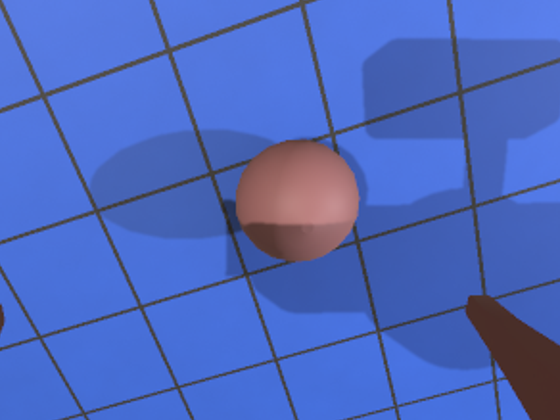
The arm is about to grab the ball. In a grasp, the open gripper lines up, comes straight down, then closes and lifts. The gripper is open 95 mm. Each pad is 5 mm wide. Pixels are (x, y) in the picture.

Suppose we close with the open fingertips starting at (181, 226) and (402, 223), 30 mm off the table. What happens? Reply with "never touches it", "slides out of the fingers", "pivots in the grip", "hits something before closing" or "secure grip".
secure grip
